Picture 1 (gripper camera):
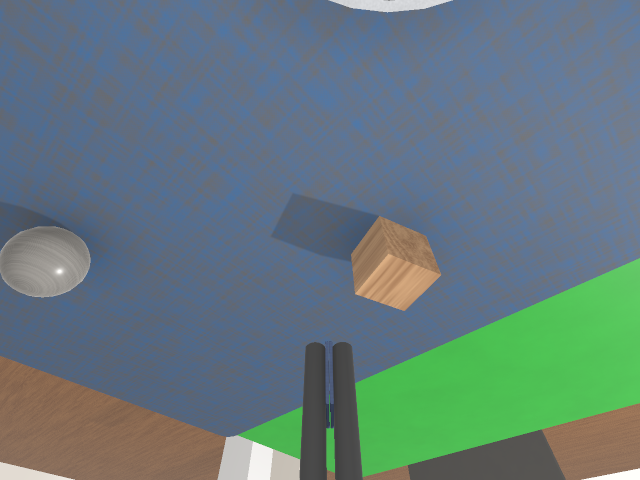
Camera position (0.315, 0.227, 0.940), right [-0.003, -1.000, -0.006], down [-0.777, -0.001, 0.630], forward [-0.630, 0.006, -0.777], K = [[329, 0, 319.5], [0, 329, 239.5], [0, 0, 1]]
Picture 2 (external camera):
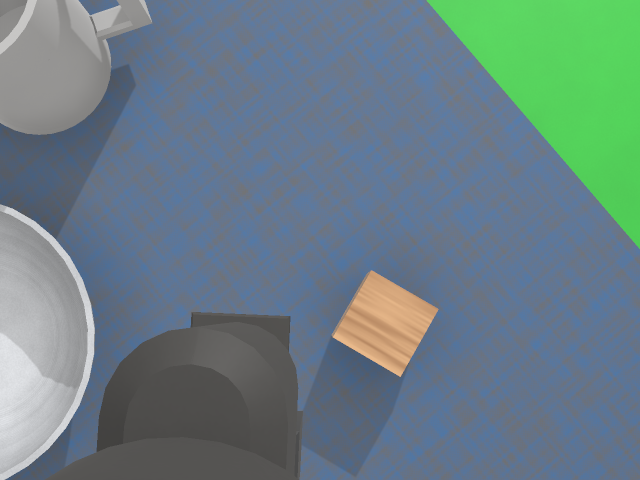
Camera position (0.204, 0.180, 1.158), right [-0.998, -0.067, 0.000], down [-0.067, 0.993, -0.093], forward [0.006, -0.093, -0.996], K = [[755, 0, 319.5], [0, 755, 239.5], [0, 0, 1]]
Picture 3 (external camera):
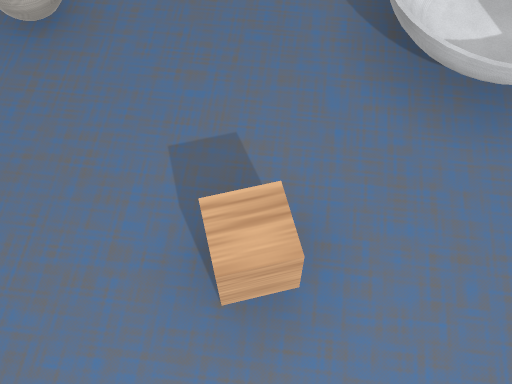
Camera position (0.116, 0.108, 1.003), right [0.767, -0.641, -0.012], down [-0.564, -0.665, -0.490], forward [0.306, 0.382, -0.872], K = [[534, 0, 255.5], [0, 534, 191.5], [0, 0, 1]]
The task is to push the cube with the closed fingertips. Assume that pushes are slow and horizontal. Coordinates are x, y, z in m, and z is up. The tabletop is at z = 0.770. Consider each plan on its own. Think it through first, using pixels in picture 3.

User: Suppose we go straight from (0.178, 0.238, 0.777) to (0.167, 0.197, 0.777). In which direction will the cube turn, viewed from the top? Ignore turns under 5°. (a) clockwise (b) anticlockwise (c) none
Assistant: Center of mass: (250, 244)
Path: (189, 169) to (223, 240)
Looking along the push, its line passes 0.009 m right of the center of mass.
Pushing on the right turns it counterclockwise.
Answer: b

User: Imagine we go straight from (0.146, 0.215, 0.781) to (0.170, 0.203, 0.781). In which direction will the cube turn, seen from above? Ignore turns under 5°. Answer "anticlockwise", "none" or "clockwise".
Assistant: Center of mass: (250, 244)
Path: (160, 237) to (220, 224)
Looking along the push, its line passes 0.016 m left of the center of mass.
Pushing on the left turns it clockwise.
Answer: clockwise

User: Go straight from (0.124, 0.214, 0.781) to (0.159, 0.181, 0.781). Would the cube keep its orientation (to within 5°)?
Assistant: Center of mass: (250, 244)
Path: (121, 268) to (230, 272)
Looking along the push, its line passes 0.011 m right of the center of mass.
Pushing on the right turns it counterclockwise.
Answer: No

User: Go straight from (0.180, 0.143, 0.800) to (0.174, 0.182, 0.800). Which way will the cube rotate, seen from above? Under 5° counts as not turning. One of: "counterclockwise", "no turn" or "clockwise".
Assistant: Center of mass: (250, 244)
Path: (329, 292) to (253, 234)
Looking along the push, its line passes 0.001 m right of the center of mass.
The fingertip meets that side 36° from head-on, so it slides along it, and the force ends up right of the center of mass.
That turns it counterclockwise.
Answer: counterclockwise
